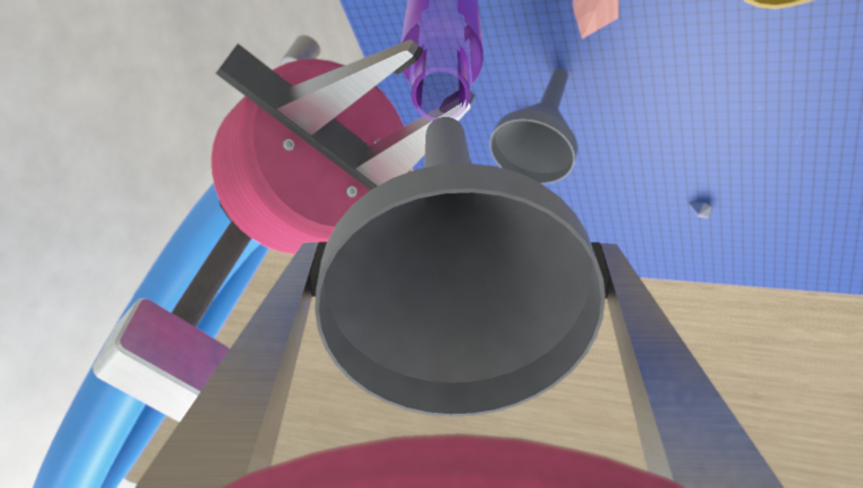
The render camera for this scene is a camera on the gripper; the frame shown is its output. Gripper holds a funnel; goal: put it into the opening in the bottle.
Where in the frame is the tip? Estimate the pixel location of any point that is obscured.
[445, 134]
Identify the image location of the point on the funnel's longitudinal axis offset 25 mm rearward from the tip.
[448, 175]
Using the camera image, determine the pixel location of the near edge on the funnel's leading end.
[445, 116]
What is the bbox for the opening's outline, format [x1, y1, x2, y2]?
[415, 71, 465, 118]
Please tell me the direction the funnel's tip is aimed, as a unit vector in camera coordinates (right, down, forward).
[-0.02, -0.55, 0.83]
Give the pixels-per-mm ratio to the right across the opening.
3.1
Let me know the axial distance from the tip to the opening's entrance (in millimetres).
26
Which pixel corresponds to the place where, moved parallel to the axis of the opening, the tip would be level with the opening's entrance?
[445, 100]
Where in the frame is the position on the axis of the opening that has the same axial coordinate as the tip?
[439, 129]
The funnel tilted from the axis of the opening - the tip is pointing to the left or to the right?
Left
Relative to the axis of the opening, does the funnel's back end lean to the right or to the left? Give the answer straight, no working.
Right
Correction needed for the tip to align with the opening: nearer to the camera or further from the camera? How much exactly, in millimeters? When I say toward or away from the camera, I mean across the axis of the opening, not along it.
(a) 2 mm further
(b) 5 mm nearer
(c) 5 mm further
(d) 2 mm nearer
d
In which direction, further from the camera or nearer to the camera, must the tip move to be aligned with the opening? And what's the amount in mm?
2 mm nearer
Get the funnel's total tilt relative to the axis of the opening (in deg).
2
